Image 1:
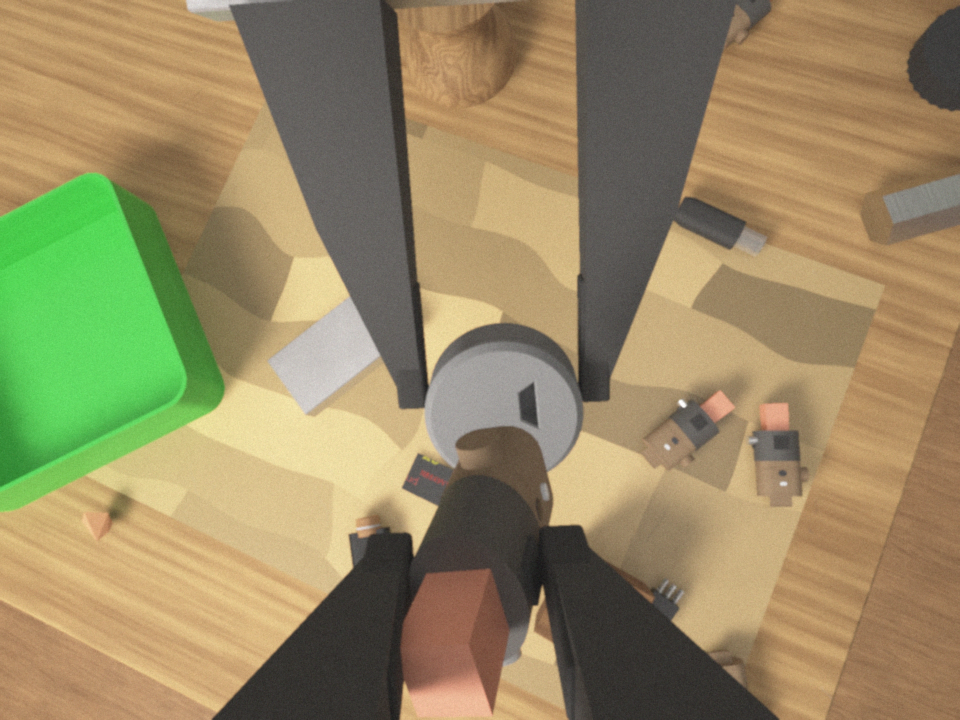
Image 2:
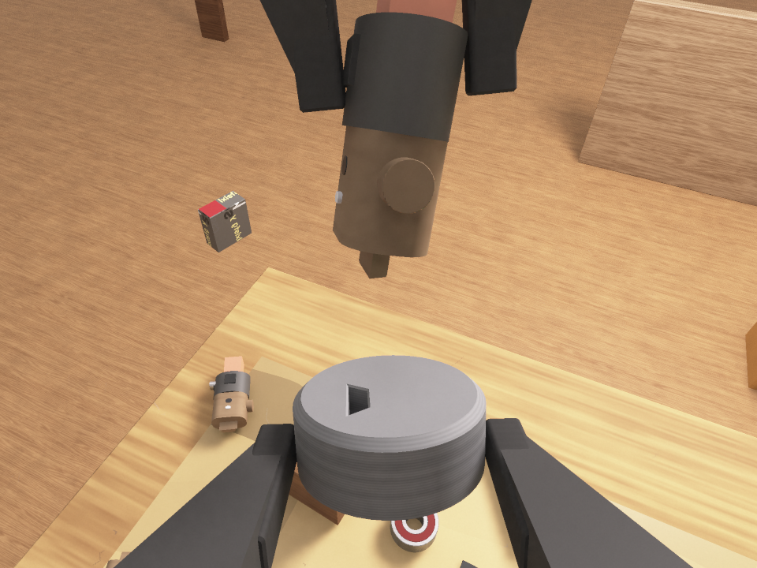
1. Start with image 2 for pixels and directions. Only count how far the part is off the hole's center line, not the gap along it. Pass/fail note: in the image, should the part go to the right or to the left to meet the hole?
To the left
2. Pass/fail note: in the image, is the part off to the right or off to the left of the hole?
Off to the right
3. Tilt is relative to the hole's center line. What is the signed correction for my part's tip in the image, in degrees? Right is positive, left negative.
11°
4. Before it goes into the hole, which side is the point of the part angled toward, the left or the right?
It's angled toward the left.
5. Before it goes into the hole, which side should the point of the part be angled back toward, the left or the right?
It should be angled back toward the right.
